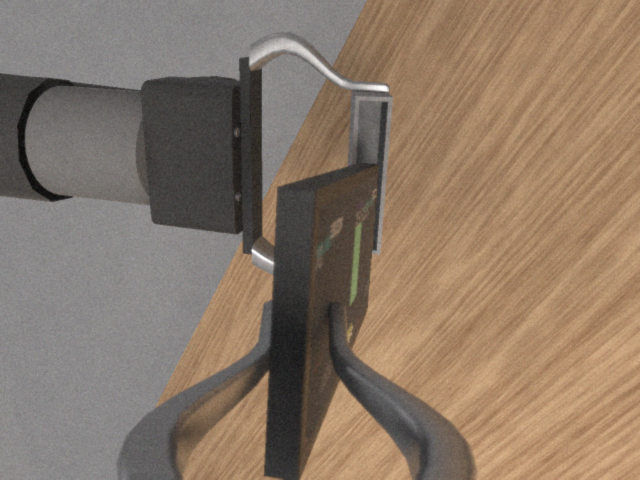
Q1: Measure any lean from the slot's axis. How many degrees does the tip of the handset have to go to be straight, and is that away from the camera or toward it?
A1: 14°, toward the camera
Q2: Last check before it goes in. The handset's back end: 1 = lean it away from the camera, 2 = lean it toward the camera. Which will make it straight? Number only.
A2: 1
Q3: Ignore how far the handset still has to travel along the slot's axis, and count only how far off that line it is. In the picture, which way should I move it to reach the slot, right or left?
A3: right
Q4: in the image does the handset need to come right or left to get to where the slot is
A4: right
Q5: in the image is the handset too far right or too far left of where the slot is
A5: too far left
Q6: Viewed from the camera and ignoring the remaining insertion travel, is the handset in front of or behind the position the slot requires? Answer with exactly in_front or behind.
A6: behind
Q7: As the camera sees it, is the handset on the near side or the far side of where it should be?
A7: the far side
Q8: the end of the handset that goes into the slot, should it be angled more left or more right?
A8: left
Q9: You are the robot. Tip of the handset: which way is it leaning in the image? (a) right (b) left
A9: a
